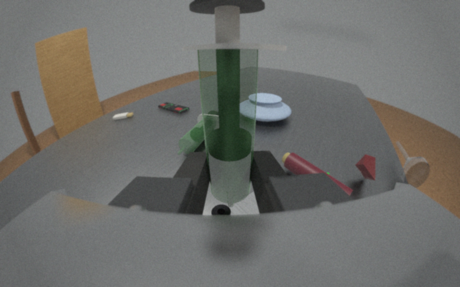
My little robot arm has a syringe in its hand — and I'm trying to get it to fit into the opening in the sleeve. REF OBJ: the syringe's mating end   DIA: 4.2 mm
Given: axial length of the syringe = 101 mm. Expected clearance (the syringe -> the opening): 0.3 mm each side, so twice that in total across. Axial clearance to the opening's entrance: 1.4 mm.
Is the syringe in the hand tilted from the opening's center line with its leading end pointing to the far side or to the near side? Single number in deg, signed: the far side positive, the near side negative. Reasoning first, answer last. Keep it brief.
If it were straight, the syringe would be seen about 37° from end-on
It's seen about 37° from end-on
Its tail end leans 37 - 37 = 0°
So: 0
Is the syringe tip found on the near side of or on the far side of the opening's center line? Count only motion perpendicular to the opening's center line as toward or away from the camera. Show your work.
Leading end at (230, 205), opening at (221, 211)
Gap along the axis ≈ 1.4 mm
Pushed straight in, it lands at (230, 206)
Its miss has a component of 4.3 px to the far side
Scale that way ≈ 1.31 px/mm
Offset = 4.3 / 1.31 = 3.3 mm
So: far side
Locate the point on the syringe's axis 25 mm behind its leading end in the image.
(230, 175)
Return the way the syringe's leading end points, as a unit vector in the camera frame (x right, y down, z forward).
[0.02, 0.84, 0.54]
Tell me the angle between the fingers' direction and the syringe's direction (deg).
72
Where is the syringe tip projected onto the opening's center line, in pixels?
(220, 210)
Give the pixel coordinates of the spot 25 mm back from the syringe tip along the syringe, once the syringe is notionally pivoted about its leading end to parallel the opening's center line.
(229, 175)
